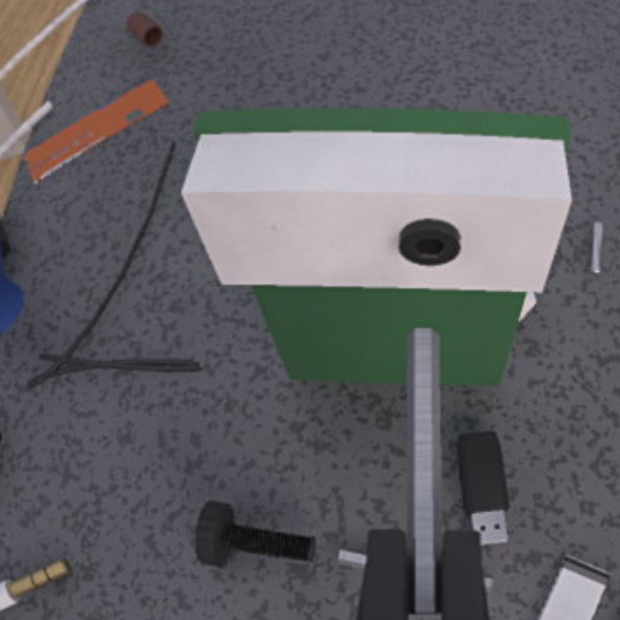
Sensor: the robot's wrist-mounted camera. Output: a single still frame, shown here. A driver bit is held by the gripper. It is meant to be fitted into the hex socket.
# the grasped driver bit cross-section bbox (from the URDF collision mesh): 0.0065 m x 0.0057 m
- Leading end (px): (423, 333)
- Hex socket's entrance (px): (429, 248)
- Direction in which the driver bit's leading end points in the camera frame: [-0.03, -0.90, 0.44]
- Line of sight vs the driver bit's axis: 64°
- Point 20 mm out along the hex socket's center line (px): (427, 328)
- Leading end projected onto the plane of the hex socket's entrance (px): (425, 256)
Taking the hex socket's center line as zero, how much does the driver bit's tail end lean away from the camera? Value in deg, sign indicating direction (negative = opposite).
2
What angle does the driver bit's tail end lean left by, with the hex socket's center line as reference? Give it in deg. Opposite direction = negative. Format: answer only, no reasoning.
-1
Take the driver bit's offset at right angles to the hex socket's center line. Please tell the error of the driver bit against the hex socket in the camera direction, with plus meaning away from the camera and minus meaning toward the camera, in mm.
+3 mm
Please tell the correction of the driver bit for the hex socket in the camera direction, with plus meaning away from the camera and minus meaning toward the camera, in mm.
-3 mm
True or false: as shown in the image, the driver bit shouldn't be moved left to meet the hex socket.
True
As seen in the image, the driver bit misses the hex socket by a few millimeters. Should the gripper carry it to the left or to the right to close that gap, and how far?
To the right, 1 mm
